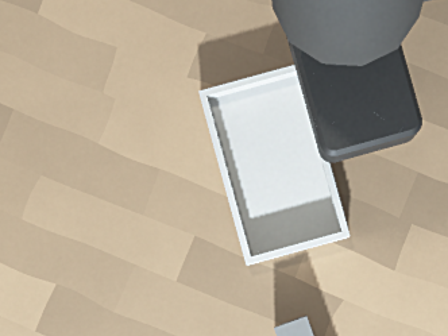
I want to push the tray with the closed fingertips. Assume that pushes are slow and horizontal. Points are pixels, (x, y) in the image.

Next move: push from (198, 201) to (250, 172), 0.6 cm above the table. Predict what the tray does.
It slides along with almost no turn.
